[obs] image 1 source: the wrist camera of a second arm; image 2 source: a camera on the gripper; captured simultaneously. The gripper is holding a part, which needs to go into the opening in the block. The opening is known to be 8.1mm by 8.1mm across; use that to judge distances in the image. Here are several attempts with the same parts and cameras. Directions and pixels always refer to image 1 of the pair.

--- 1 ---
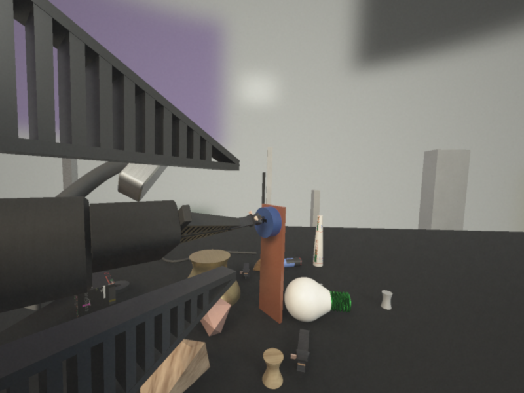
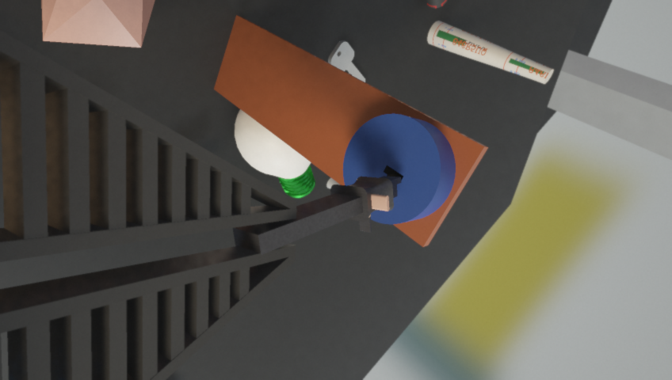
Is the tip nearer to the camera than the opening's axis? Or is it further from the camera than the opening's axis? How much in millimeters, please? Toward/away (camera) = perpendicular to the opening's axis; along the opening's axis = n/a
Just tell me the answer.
1.0 mm nearer
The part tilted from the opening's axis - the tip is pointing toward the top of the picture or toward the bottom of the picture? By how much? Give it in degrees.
3° up
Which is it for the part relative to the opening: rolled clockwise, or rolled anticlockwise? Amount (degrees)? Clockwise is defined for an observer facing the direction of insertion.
28° anticlockwise
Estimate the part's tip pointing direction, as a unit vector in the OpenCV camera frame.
[0.62, -0.05, 0.78]
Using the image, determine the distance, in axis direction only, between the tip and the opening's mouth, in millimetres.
3.3

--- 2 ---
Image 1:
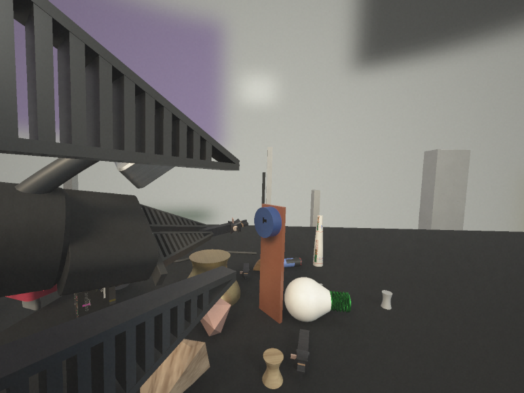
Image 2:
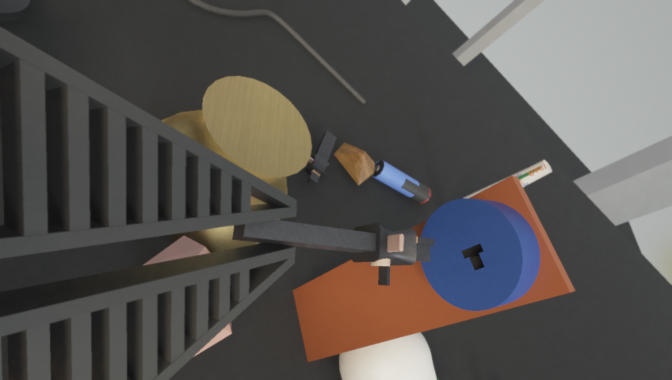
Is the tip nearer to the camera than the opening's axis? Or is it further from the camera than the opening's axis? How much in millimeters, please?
4.6 mm further
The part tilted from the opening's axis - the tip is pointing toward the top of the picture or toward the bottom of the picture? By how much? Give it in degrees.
6° up
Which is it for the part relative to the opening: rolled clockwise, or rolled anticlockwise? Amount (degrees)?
18° clockwise
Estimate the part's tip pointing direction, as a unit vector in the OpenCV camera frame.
[0.88, -0.16, 0.44]
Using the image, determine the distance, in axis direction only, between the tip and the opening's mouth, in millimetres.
24.2

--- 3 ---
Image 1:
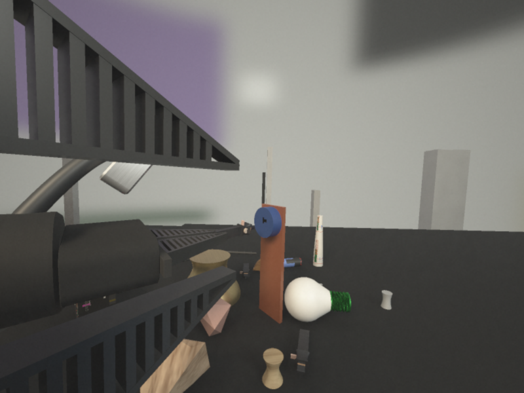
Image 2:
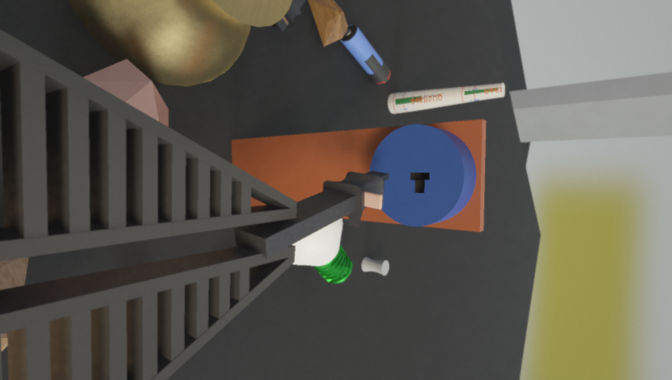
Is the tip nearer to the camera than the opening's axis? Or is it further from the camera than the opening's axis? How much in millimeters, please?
2.4 mm further
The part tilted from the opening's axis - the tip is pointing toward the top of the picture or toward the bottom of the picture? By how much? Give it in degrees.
4° up
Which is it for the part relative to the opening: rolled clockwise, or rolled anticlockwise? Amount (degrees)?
8° clockwise
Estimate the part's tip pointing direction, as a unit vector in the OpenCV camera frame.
[0.62, -0.05, 0.78]
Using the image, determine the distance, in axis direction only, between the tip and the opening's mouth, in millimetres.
18.7
